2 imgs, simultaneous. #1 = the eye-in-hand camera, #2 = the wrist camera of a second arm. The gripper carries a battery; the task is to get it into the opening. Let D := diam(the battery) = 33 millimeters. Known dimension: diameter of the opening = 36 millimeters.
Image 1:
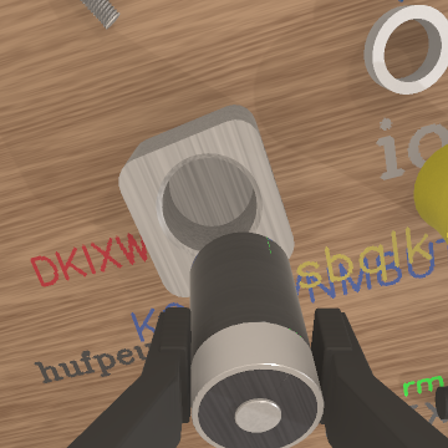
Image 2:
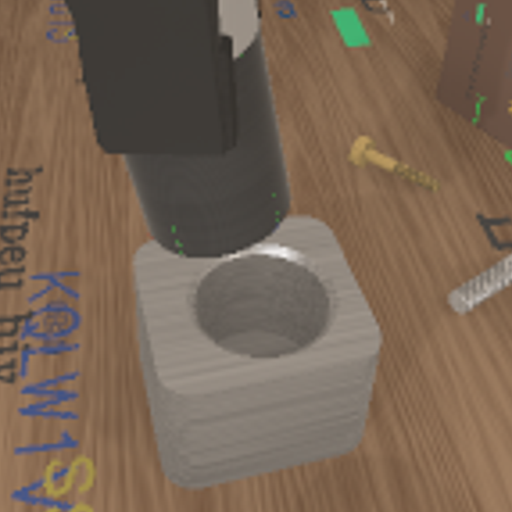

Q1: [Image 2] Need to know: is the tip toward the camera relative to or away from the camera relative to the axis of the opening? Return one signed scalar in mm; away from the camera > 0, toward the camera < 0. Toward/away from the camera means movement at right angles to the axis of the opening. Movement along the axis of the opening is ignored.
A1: -10.1

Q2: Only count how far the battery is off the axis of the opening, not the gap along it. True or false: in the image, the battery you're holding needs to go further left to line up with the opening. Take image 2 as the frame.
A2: False

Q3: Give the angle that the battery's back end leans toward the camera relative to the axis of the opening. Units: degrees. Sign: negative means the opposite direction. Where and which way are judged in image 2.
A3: 2

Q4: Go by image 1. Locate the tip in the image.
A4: (240, 276)

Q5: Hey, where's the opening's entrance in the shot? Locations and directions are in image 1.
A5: (209, 208)

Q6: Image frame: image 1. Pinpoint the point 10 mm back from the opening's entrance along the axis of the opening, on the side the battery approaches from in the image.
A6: (208, 216)

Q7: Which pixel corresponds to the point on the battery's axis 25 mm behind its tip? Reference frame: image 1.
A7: (246, 324)

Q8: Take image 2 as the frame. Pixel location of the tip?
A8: (218, 204)

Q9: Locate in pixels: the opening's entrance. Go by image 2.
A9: (262, 297)

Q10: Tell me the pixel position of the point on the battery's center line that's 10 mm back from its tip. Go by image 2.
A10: (209, 171)

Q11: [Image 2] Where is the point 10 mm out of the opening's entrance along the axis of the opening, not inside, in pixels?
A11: (264, 270)

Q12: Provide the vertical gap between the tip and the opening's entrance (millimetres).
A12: 40.6

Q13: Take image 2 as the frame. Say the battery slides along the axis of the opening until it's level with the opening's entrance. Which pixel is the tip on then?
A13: (216, 325)

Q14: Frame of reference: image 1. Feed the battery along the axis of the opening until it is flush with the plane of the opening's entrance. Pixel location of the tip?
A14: (238, 236)

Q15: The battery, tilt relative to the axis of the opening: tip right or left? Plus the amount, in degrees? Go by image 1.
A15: 3 deg left

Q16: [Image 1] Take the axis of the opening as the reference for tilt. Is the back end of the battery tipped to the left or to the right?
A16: right
